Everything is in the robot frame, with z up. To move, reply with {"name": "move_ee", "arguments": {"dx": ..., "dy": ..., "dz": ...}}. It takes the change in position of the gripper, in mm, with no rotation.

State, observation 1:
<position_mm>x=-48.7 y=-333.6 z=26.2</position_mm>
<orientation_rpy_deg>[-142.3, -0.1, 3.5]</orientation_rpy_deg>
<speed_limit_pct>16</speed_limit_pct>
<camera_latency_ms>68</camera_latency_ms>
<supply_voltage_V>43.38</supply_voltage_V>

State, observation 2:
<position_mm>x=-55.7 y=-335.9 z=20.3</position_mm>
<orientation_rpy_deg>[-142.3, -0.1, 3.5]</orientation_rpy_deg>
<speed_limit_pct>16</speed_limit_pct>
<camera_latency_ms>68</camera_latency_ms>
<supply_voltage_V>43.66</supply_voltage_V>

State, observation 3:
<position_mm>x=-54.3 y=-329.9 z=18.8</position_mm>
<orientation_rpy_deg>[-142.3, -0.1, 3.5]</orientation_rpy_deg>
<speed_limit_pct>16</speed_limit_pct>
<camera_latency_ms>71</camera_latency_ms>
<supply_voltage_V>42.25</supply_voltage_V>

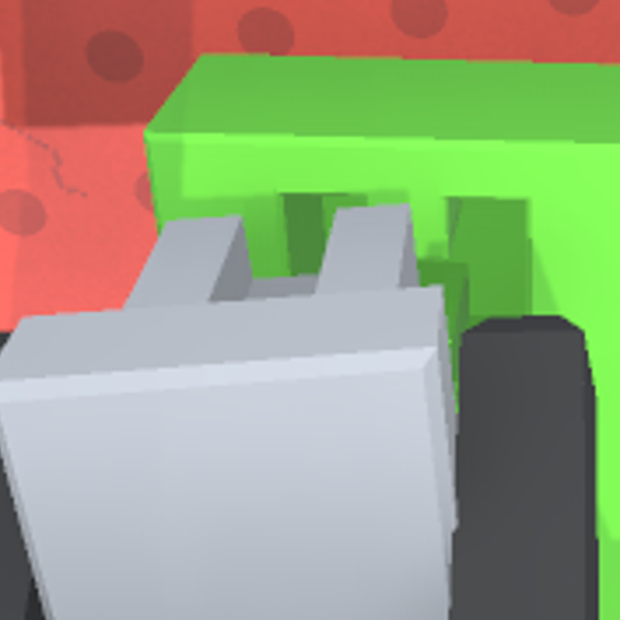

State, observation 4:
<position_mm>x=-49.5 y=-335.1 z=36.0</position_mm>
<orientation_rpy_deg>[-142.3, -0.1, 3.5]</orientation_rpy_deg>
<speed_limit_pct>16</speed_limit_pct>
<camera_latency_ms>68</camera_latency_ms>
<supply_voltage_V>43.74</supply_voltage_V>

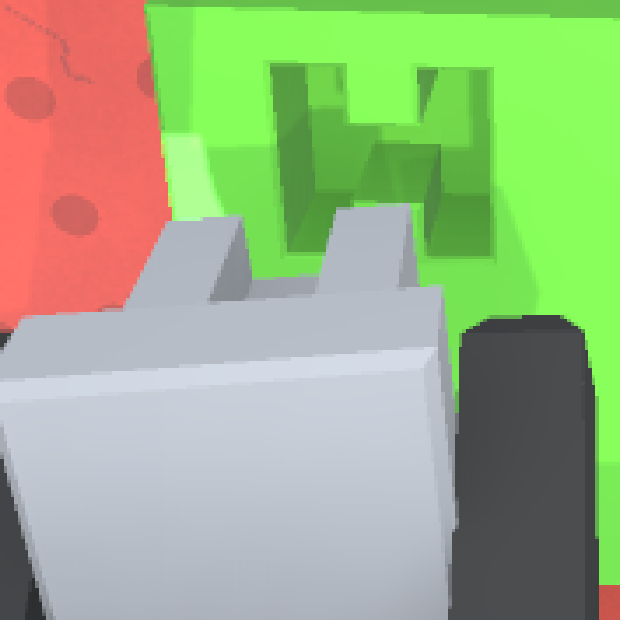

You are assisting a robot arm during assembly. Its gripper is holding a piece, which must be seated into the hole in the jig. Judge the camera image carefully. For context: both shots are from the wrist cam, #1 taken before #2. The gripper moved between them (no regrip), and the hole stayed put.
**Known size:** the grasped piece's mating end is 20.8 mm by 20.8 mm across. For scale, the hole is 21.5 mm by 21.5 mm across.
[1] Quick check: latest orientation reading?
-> [-142.3, -0.1, 3.5]

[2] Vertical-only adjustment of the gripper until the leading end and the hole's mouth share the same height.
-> {"name": "move_ee", "arguments": {"dx": 0.0, "dy": 0.0, "dz": -19.6}}

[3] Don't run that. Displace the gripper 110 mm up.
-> {"name": "move_ee", "arguments": {"dx": 0.0, "dy": 0.0, "dz": 110.0}}

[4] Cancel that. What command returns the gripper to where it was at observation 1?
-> {"name": "move_ee", "arguments": {"dx": 0.8, "dy": 1.5, "dz": -9.8}}
